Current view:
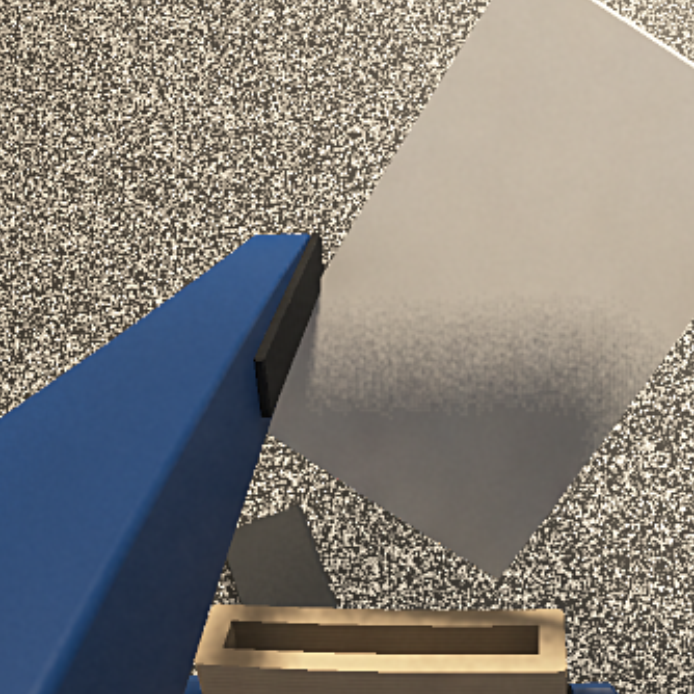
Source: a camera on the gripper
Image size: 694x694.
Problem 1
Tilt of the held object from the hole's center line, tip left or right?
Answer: left
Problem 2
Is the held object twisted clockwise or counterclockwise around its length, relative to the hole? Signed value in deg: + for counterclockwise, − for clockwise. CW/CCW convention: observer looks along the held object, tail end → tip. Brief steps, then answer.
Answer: Across its tip, its midline runs from x=245, y=411 to x=499, y=574
Matched to the hole, that would run from x=238, y=422 to x=501, y=560
So it's rolled about 10° clockwise
=> -10
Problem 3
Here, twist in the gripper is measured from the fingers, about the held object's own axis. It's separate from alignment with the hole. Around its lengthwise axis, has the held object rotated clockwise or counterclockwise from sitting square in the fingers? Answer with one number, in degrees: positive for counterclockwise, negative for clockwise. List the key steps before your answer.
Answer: Across its tip, its midline runs from x=245, y=411 to x=499, y=574
Square in the fingers, that would run from x=238, y=421 to x=501, y=561
So it's rolled about 9° clockwise
=> -9
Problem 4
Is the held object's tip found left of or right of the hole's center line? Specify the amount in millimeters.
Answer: right, 0.7 mm
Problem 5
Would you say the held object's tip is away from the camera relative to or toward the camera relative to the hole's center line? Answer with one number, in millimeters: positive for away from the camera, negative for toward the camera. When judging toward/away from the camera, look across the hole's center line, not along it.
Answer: 7.4
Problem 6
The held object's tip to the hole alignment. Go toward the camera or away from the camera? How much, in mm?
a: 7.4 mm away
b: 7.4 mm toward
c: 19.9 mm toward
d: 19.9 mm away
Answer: b
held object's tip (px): x=372, y=494
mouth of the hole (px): x=380, y=639
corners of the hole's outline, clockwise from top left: x=231, y=620, x=538, y=625, x=539, y=654, x=222, y=648
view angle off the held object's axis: 59°
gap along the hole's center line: 13.1 mm
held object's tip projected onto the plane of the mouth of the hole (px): x=382, y=594
